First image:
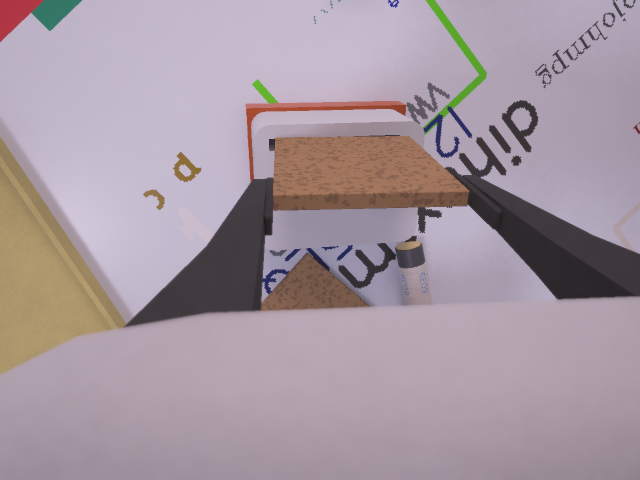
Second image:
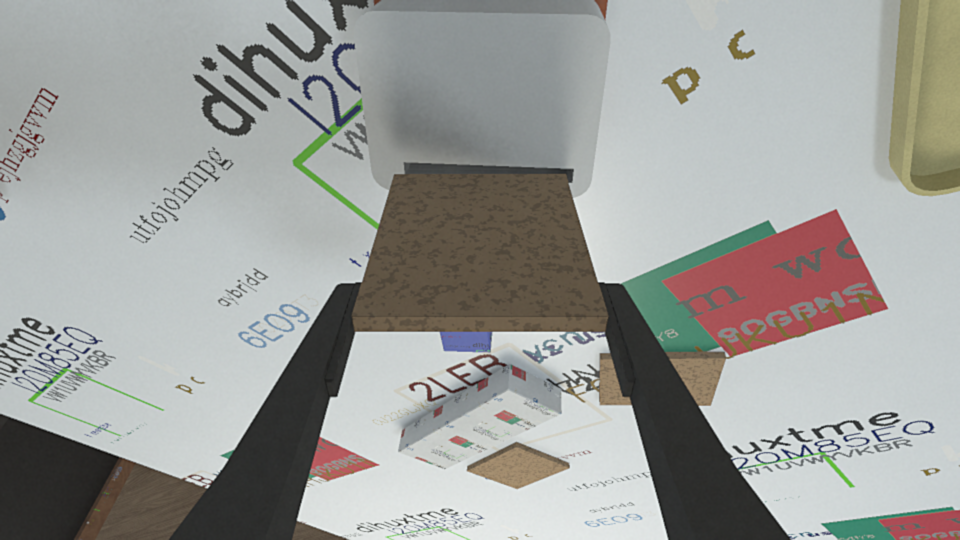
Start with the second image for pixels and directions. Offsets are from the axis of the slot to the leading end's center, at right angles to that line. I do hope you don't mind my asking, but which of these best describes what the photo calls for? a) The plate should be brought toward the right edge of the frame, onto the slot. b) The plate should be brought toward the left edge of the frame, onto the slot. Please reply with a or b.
a

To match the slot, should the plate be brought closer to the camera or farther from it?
Closer

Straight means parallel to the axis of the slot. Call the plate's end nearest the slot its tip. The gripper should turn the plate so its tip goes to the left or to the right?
So the tip goes to the right.

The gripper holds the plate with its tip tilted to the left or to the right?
The tip is tilted to the left.
